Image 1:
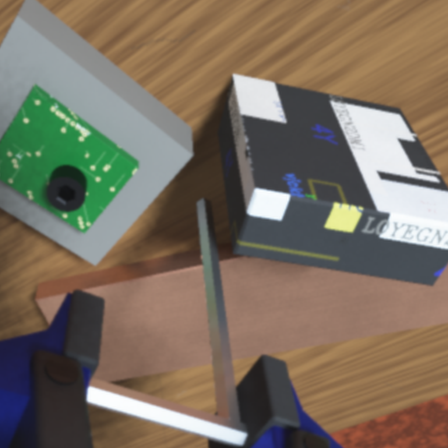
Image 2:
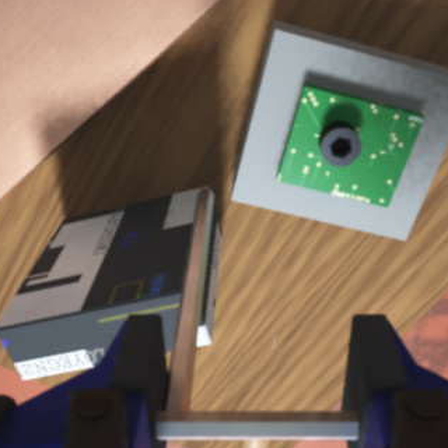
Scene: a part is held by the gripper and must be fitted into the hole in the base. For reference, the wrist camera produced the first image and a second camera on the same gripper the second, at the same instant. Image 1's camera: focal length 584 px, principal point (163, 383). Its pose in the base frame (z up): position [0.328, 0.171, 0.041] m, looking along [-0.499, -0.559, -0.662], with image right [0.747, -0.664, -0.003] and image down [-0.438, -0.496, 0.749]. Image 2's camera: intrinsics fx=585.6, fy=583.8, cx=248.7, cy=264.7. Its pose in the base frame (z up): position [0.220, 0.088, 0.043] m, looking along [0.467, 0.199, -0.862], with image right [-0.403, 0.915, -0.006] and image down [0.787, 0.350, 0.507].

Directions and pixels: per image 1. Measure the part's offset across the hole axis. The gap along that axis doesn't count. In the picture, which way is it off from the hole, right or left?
right
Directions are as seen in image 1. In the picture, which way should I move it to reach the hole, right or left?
left
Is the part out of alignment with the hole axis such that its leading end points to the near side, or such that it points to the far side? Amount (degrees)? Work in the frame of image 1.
3° to the far side
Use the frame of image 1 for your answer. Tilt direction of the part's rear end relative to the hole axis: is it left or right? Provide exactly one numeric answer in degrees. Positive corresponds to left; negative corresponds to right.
0
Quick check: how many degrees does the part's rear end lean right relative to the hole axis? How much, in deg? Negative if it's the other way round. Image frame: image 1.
0
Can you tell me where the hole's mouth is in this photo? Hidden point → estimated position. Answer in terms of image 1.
(66, 194)
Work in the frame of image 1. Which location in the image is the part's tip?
(204, 204)
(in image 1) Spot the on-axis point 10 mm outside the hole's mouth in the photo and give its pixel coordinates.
(61, 216)
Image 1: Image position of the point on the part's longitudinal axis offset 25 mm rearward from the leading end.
(210, 259)
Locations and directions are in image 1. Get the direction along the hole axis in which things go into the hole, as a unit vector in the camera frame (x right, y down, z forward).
[0.00, -0.75, 0.66]
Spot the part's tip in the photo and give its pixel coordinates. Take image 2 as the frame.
(205, 194)
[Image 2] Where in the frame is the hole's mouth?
(341, 147)
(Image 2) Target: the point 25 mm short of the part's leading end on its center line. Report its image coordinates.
(198, 244)
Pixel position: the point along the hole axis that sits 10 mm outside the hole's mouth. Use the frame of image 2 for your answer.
(346, 162)
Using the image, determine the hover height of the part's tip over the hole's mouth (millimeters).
0.2
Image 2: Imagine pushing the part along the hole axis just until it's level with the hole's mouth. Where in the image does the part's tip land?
(205, 194)
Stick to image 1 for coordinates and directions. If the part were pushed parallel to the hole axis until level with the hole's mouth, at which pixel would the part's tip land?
(204, 204)
